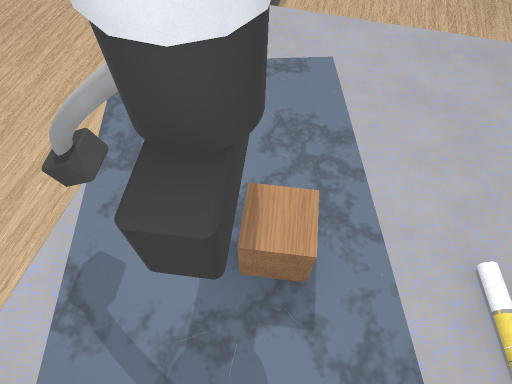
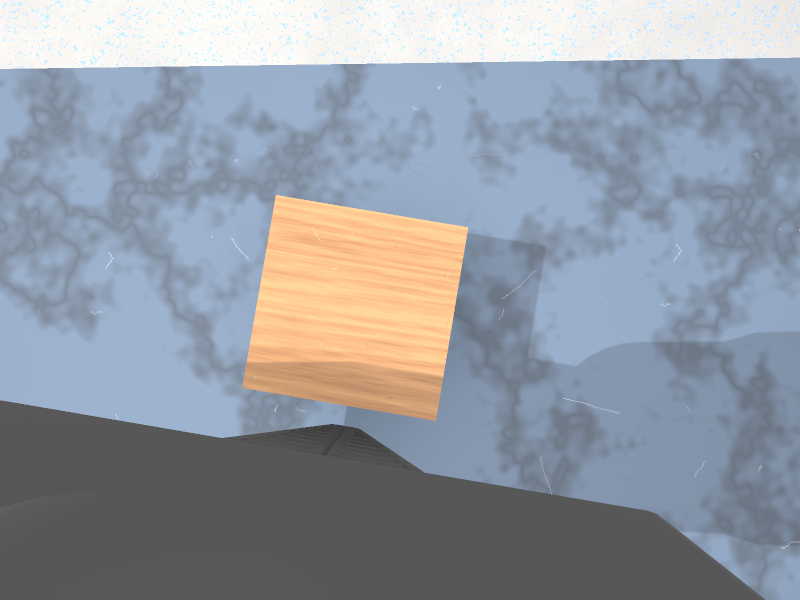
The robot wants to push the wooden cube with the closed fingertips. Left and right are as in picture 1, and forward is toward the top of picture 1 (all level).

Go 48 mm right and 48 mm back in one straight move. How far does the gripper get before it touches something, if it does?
About 16 mm
